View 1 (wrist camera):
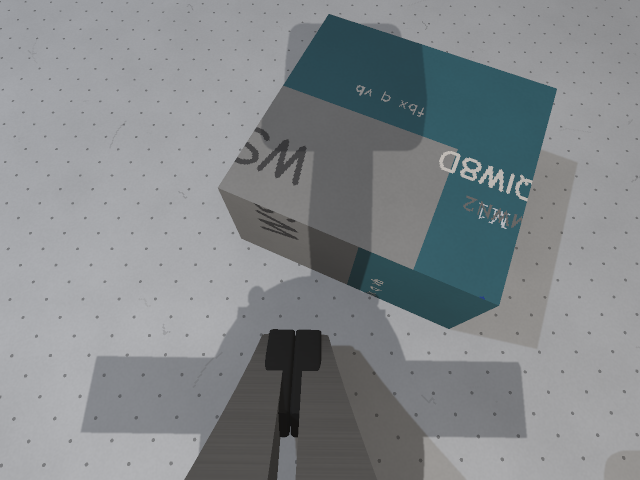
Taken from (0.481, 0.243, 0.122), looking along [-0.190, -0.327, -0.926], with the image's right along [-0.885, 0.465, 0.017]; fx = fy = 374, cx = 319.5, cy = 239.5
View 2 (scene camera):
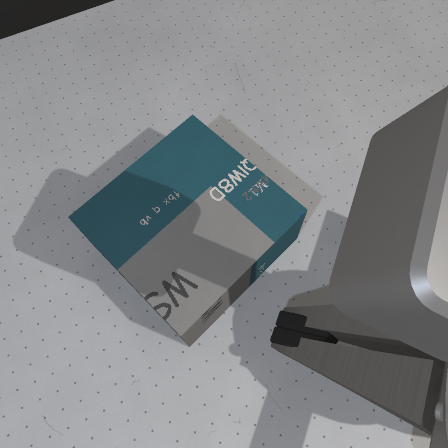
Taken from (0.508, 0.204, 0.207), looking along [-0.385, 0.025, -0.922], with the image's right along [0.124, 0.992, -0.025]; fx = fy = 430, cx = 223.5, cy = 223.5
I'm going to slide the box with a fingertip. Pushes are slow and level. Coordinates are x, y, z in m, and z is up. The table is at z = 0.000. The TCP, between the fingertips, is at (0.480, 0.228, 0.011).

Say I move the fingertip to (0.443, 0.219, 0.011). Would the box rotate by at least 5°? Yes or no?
Yes
